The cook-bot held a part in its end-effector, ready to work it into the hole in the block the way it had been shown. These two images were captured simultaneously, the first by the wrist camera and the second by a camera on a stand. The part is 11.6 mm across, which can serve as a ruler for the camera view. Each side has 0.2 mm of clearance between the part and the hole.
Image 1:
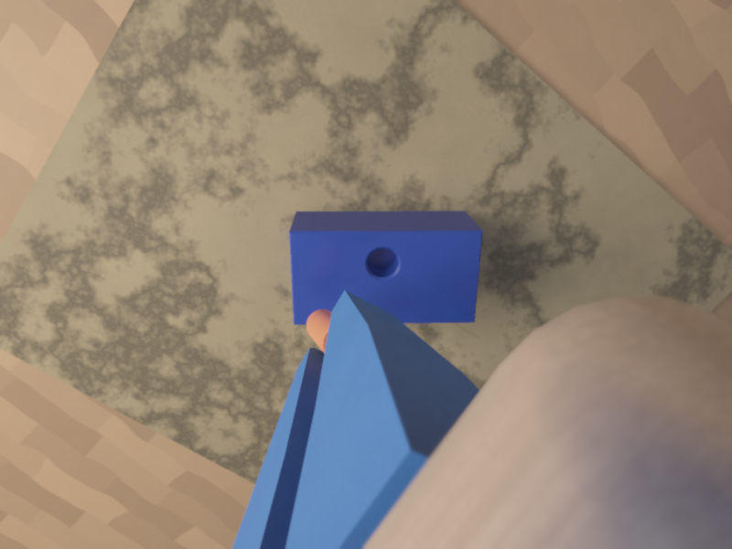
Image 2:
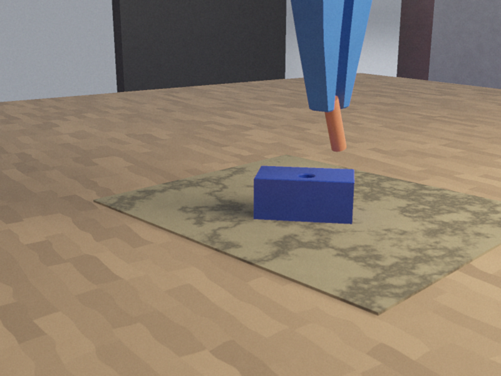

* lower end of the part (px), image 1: [322, 325]
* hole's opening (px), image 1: [383, 263]
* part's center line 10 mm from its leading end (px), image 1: [326, 329]
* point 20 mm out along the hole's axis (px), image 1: [387, 282]
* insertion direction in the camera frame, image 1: [-0.05, -0.36, 0.93]
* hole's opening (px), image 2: [306, 175]
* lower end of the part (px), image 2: [338, 147]
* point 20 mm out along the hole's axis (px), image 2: [307, 149]
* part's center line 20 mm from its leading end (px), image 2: [334, 124]
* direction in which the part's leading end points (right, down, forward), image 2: [0.23, 0.82, 0.53]
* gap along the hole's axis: 18.4 mm
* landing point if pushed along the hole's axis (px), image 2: [337, 171]
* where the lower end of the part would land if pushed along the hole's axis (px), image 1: [324, 304]
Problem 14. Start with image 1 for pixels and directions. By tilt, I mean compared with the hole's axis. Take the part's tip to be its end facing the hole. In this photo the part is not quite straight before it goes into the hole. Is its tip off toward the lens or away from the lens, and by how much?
Away from the lens, 18°
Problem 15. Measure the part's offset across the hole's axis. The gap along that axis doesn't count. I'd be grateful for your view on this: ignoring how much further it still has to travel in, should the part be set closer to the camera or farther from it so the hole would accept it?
closer
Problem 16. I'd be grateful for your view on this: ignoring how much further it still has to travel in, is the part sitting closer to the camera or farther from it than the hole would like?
farther
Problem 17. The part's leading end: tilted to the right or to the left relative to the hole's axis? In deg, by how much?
left, 11°
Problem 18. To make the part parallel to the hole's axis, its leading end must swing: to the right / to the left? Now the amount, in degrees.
right, 11°
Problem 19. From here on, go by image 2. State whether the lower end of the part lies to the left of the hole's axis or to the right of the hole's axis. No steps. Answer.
right
